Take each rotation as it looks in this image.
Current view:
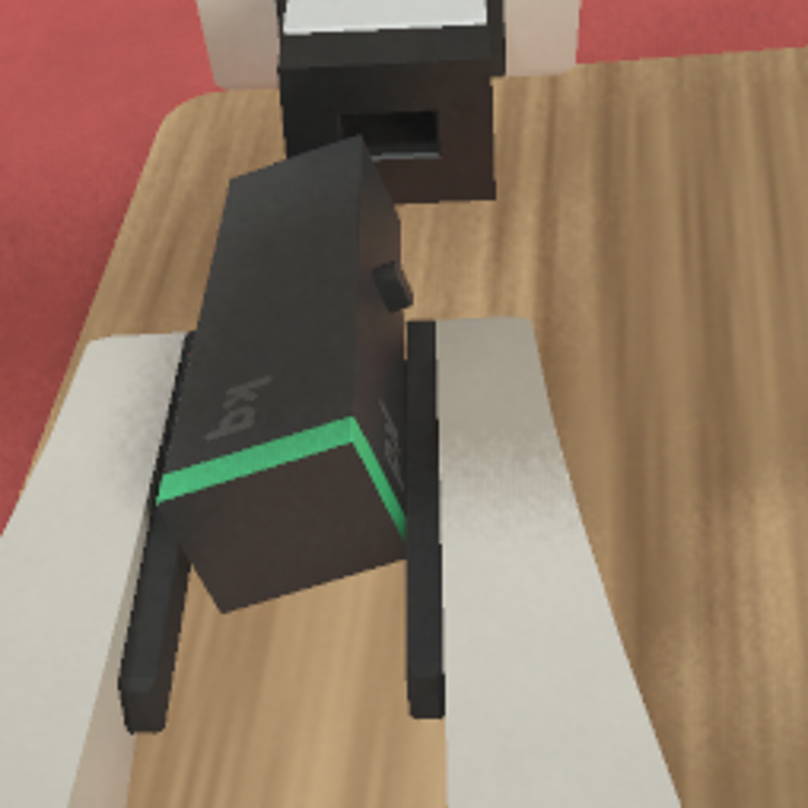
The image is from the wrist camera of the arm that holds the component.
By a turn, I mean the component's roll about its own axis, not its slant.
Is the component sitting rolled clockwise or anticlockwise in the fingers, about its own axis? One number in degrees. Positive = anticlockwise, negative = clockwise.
18
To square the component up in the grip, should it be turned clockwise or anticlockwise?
Clockwise
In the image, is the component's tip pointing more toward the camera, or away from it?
Away
